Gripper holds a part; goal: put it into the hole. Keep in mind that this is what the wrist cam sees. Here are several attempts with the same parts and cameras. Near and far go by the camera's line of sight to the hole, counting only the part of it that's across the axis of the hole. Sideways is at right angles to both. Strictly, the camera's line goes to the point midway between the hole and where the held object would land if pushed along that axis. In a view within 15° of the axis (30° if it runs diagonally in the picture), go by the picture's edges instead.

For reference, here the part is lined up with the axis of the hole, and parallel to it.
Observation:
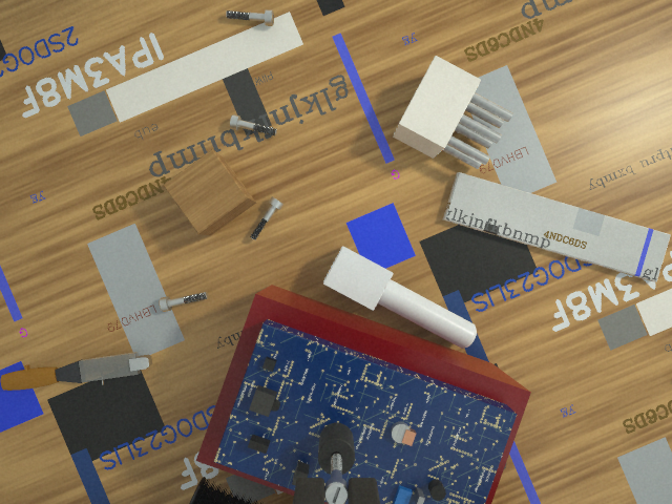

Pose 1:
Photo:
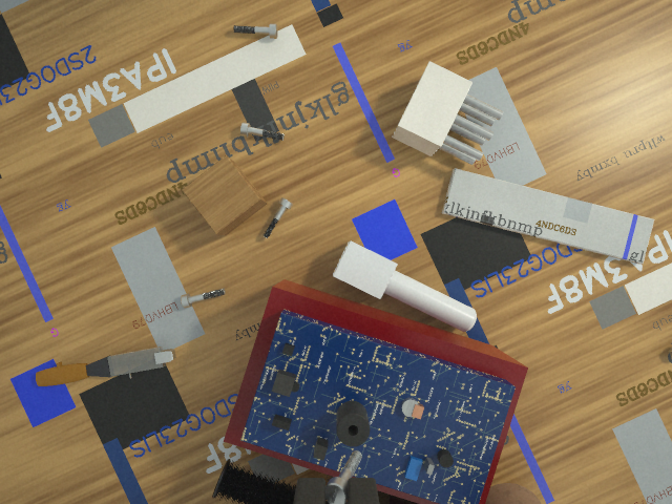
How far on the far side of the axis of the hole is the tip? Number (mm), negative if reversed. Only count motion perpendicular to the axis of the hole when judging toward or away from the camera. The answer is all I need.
+1
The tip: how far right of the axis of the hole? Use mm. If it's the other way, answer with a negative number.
+1

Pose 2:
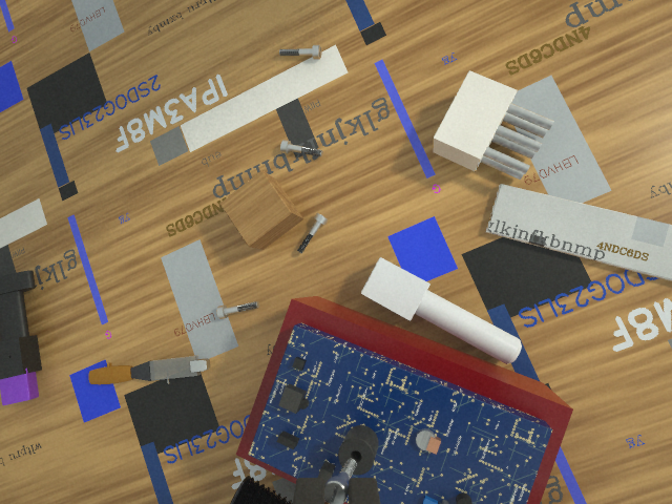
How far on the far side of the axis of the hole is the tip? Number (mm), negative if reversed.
+1
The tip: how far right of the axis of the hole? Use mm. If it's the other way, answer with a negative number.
-1

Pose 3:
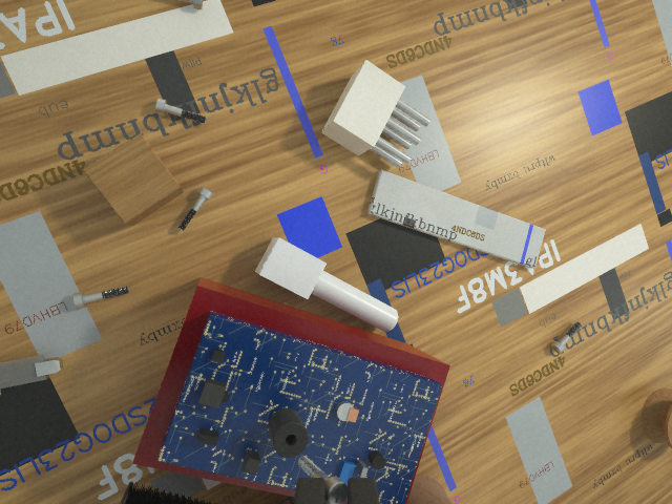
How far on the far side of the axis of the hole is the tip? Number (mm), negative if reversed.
+4
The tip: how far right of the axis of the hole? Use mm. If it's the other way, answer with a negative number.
+1

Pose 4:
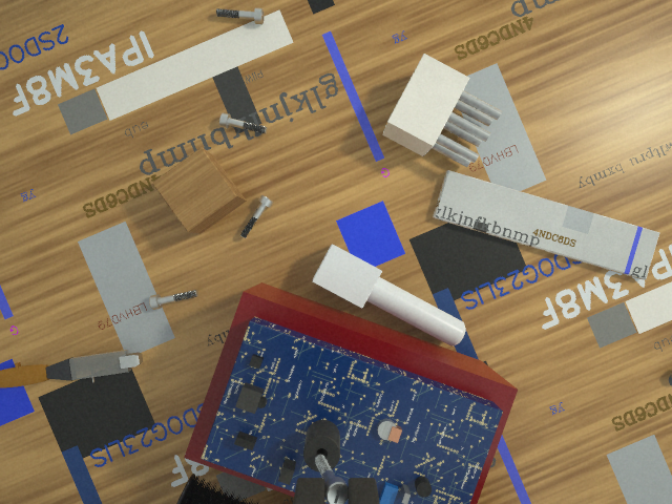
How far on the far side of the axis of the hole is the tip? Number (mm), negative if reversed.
+1
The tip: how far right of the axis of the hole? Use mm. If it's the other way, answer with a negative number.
-1

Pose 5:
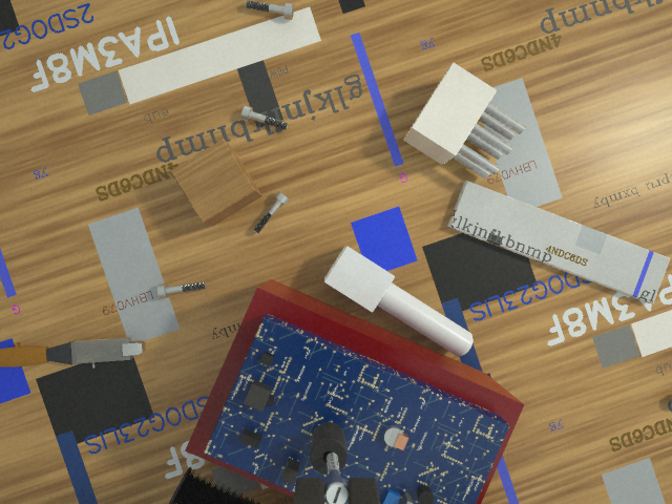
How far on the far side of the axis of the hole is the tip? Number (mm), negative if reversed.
0
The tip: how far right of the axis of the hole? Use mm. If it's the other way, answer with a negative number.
+1

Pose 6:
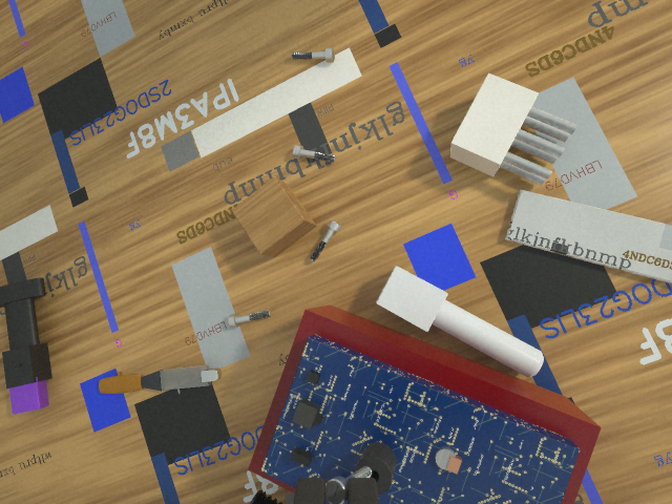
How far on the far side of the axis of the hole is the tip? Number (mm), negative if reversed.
-1
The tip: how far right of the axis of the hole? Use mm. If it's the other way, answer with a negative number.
-3
